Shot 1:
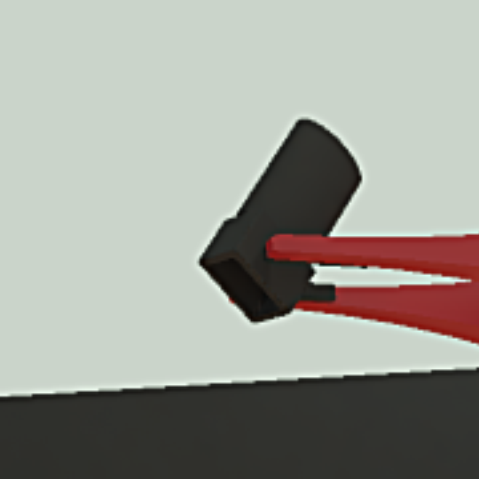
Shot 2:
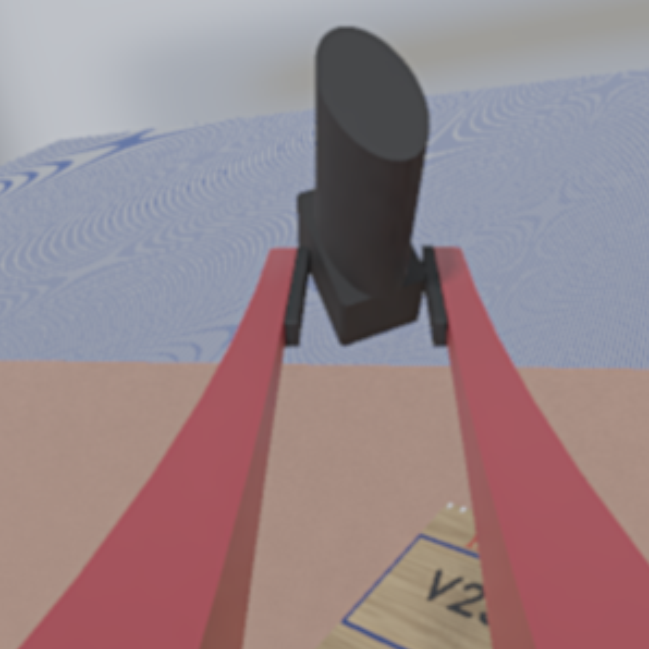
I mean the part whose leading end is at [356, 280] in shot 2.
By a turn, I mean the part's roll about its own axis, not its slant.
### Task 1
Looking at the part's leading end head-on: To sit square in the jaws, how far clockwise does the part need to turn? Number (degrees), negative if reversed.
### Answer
-22
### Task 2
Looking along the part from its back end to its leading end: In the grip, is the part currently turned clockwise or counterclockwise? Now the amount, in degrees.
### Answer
22° counterclockwise
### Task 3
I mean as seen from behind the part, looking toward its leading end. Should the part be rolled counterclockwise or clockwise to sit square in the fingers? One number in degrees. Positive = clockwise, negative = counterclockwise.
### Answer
22
